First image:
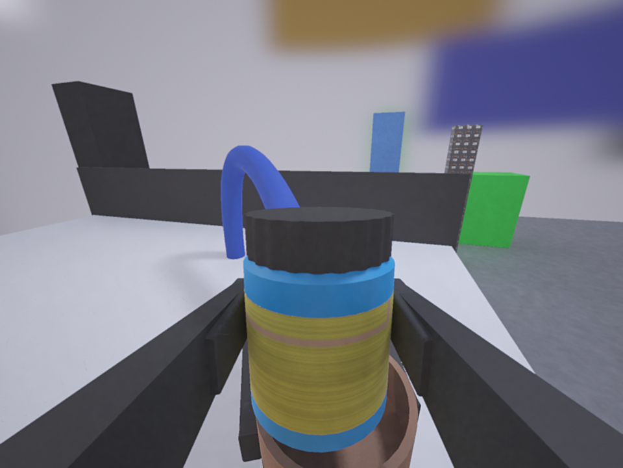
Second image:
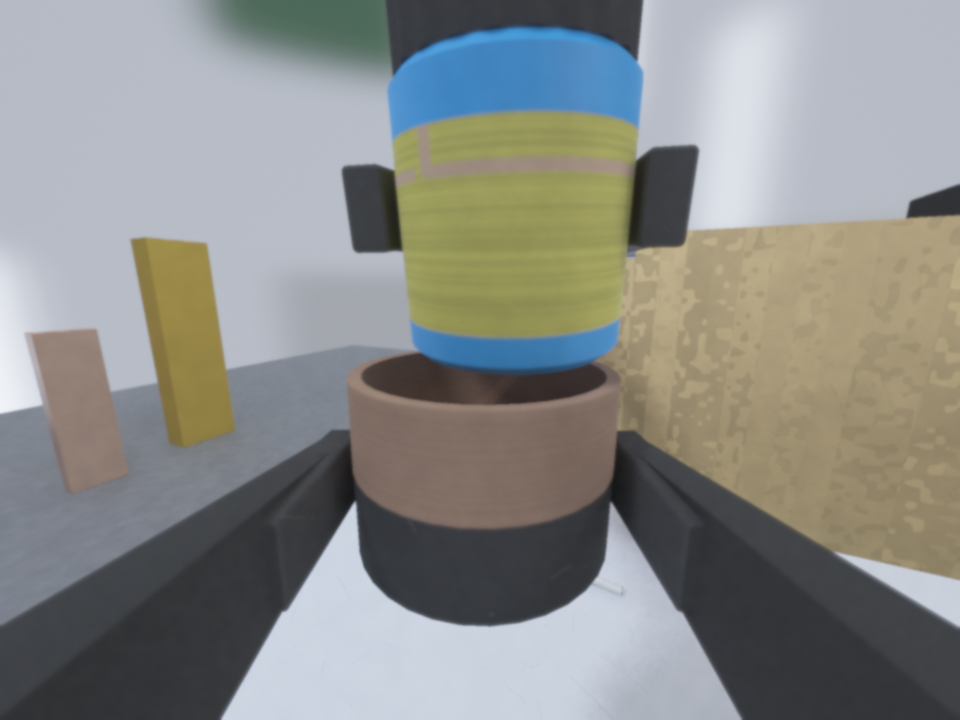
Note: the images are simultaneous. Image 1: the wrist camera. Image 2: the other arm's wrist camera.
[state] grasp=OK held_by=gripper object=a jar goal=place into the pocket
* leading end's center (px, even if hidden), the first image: [318, 387]
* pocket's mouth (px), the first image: [334, 387]
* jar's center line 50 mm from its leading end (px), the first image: [318, 250]
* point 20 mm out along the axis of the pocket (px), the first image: [335, 346]
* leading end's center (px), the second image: [513, 341]
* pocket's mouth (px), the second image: [484, 368]
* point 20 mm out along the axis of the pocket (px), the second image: [484, 278]
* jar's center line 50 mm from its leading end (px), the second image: [512, 85]
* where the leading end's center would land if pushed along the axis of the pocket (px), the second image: [512, 365]
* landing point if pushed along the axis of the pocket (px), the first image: [318, 398]
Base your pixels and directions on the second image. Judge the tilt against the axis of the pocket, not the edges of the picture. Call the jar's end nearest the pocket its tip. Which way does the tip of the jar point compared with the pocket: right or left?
Right
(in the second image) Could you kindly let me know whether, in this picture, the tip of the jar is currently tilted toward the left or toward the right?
The tip is tilted toward the right.
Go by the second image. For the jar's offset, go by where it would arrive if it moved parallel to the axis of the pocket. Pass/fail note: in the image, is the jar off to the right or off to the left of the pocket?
Off to the right
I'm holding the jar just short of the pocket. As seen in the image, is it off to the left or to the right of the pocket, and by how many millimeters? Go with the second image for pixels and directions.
To the right, 6.6 mm
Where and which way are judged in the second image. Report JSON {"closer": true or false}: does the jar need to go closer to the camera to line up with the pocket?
{"closer": true}
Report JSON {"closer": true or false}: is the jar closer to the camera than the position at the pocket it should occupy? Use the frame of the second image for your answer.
{"closer": false}
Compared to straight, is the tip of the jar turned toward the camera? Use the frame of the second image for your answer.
No
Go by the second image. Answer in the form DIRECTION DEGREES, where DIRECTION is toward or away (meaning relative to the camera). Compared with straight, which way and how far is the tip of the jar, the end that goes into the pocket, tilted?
away 8
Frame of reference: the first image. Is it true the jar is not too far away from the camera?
Yes
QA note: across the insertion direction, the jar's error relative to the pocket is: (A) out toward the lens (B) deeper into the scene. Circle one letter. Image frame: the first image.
A
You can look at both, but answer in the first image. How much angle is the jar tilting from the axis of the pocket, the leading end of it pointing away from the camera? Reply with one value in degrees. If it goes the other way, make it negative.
-9
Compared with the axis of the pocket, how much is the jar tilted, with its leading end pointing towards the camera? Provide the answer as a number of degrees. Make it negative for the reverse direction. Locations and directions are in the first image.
9
